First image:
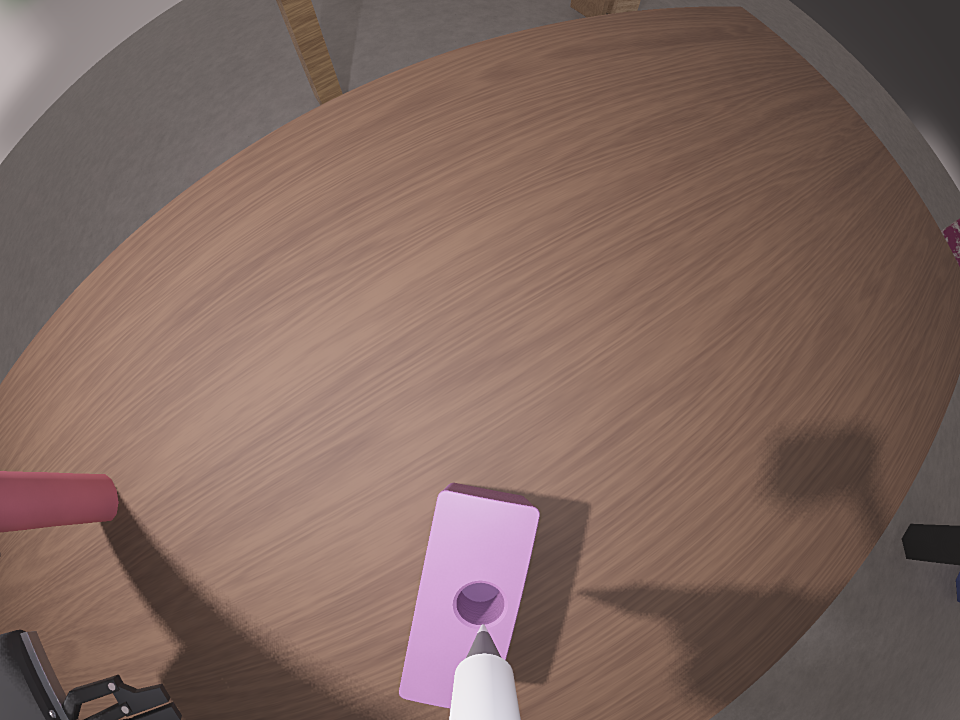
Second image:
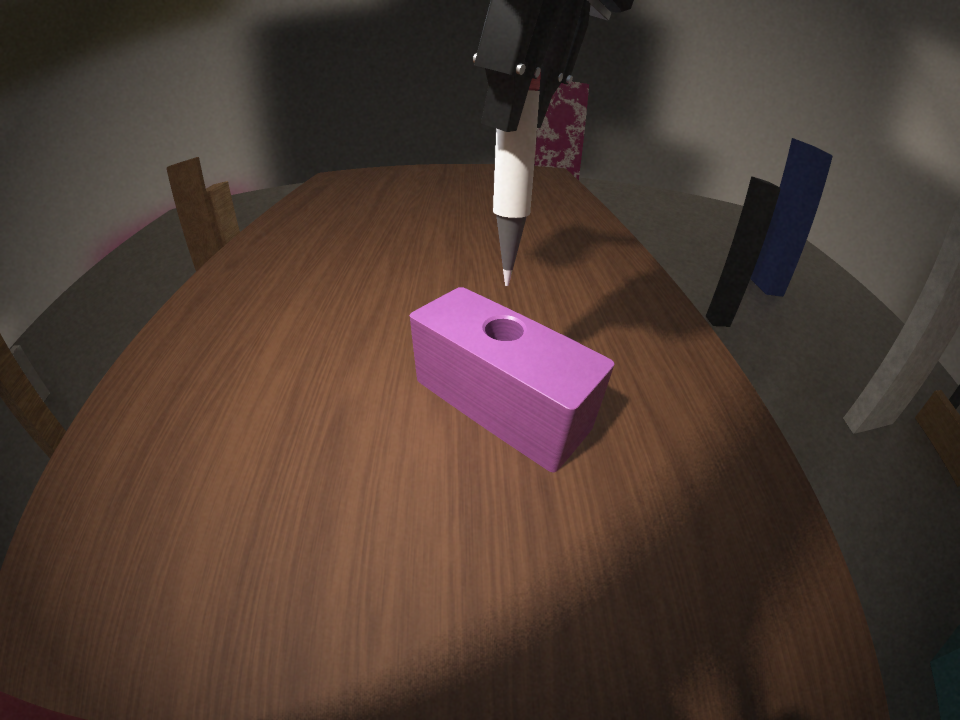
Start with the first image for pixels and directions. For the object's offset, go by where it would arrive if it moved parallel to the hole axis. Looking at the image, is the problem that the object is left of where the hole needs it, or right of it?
It's right of it.
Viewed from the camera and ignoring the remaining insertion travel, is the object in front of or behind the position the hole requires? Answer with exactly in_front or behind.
in_front
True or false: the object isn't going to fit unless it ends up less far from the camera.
False
